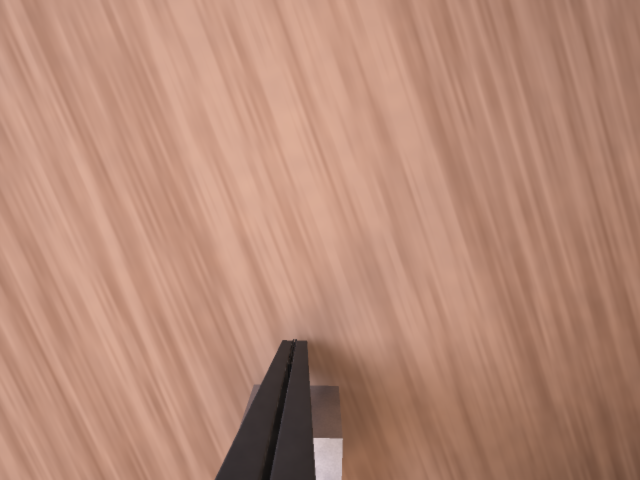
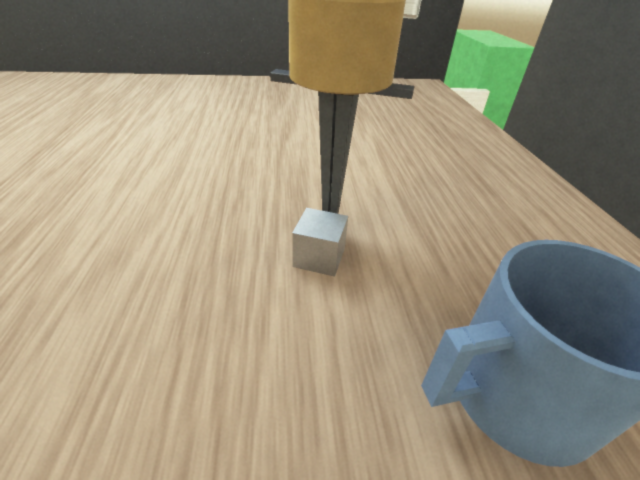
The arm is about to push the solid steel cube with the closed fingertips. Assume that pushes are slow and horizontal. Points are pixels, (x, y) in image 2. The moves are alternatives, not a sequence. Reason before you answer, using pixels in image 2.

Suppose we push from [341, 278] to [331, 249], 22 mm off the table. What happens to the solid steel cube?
Center of mass: [320, 241]
Looking along the push, its line passes 6 mm right of the center of mass.
Pushing on the right turns it counterclockwise.
Answer: It slides, and turns counterclockwise by about 10° (seen from above).

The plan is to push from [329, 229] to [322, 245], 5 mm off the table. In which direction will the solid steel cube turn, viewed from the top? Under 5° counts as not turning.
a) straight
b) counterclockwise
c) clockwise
Center of mass: [320, 241]
The line of the push goes through the center of mass.
That leaves almost no lever to turn it.
Answer: a

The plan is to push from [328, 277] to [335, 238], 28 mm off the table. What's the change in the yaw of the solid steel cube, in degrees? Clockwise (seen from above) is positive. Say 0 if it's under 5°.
Center of mass: [320, 241]
Looking along the push, its line passes 13 mm right of the center of mass.
Pushing on the right turns it counterclockwise.
Answer: -25
